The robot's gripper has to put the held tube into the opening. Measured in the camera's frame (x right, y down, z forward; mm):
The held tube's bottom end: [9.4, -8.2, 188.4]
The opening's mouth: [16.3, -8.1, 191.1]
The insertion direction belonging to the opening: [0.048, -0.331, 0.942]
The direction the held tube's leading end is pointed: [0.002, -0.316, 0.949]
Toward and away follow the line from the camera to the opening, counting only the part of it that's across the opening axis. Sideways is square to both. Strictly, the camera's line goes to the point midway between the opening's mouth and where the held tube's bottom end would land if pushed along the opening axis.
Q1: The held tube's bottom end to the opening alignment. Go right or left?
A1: Right

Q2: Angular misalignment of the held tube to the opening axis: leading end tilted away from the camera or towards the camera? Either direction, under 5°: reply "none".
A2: none

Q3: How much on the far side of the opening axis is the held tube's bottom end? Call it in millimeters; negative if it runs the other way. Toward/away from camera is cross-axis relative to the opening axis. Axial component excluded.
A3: -1.4

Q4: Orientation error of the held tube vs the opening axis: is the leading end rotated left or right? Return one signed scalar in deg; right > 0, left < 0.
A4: -3
